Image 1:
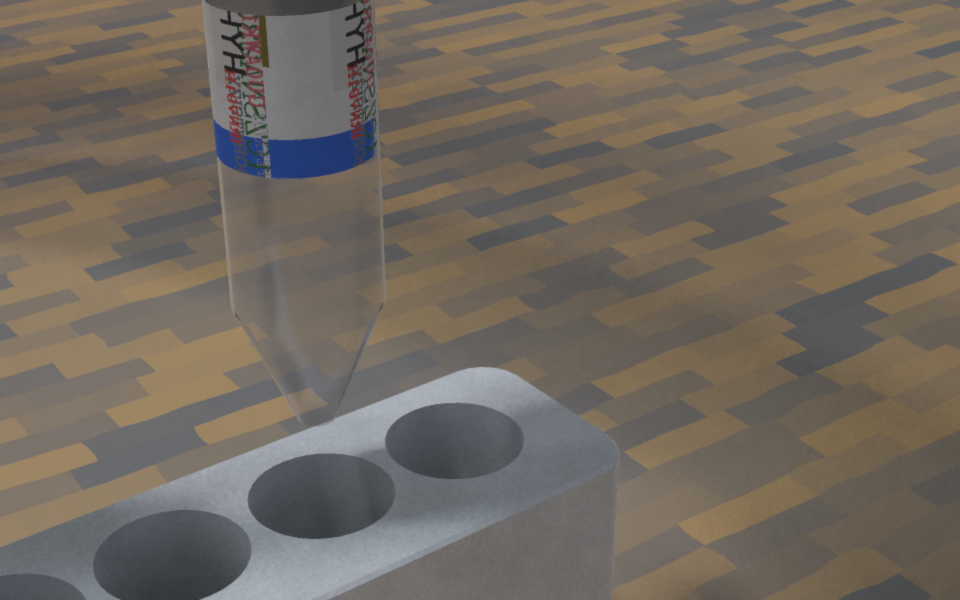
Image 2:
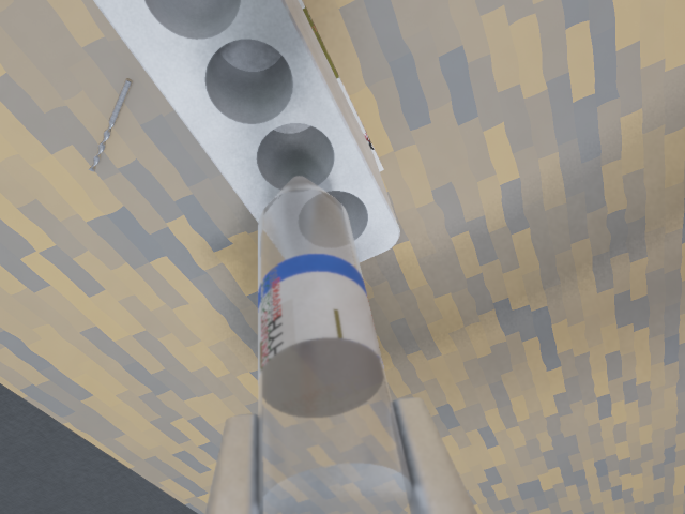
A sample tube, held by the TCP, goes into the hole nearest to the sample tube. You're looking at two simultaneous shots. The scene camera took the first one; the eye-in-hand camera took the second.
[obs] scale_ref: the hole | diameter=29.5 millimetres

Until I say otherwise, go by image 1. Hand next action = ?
It's lined up and straight, so guide it straight in.
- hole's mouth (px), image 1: (321, 494)
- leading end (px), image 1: (316, 416)
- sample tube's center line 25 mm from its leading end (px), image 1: (309, 303)
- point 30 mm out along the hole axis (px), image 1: (314, 364)
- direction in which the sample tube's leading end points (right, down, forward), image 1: [0.01, 0.88, 0.47]
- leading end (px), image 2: (299, 184)
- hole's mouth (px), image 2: (295, 159)
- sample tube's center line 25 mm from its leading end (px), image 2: (304, 226)
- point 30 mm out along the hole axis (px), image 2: (301, 203)
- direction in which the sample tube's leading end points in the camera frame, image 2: [-0.12, -0.63, 0.77]
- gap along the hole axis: 18.3 mm
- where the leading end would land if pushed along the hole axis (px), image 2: (296, 159)
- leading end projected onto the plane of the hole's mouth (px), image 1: (321, 494)
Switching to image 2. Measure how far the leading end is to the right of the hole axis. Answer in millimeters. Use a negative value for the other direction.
0.0
